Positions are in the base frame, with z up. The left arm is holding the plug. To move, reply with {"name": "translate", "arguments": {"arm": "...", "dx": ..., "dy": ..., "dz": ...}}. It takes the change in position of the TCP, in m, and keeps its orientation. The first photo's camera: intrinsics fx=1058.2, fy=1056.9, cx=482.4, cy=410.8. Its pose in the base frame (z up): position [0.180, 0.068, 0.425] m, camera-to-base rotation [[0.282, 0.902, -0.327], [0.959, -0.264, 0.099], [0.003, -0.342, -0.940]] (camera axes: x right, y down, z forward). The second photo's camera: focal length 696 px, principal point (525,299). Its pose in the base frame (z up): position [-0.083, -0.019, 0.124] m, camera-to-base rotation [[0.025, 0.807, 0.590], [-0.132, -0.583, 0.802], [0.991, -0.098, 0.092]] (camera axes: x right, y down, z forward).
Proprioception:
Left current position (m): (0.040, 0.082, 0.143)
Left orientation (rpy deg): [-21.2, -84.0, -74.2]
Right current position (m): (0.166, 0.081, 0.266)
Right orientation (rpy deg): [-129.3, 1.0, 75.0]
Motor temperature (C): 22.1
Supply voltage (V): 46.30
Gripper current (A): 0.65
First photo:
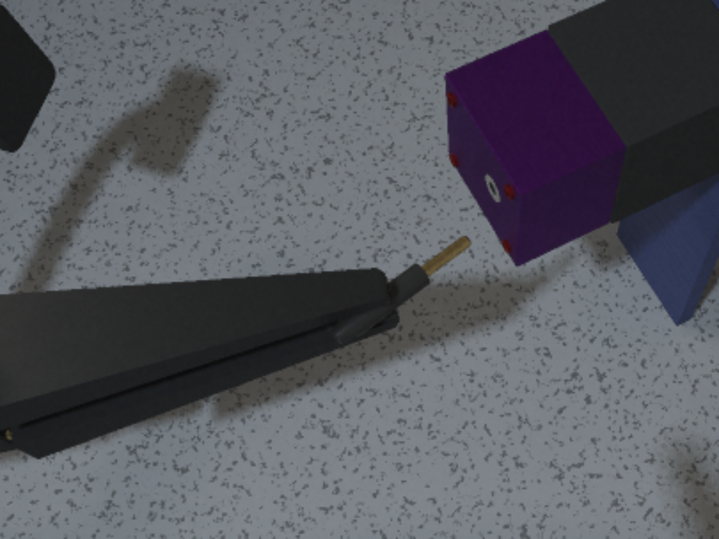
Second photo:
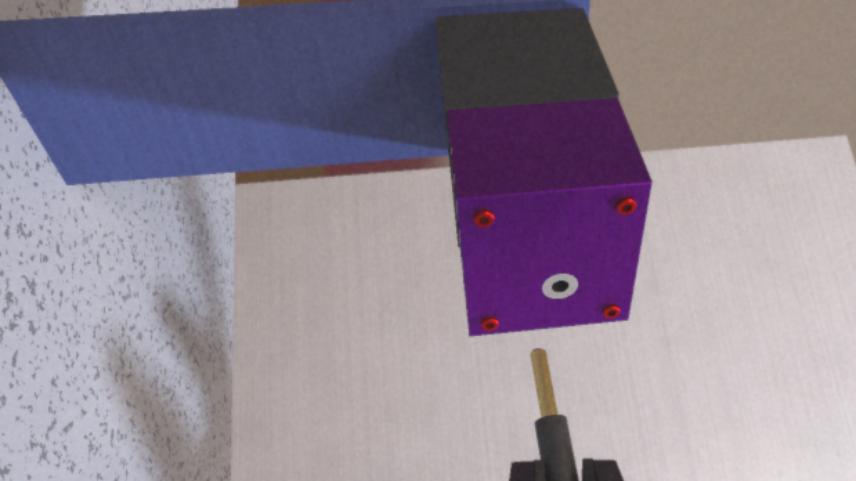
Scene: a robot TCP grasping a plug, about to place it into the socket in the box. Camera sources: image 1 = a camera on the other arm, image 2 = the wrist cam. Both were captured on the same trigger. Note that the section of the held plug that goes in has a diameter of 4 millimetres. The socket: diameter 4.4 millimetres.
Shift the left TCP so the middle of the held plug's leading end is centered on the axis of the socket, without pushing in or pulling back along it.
{"name": "translate", "arguments": {"arm": "left", "dx": -0.008, "dy": -0.002, "dz": 0.007}}
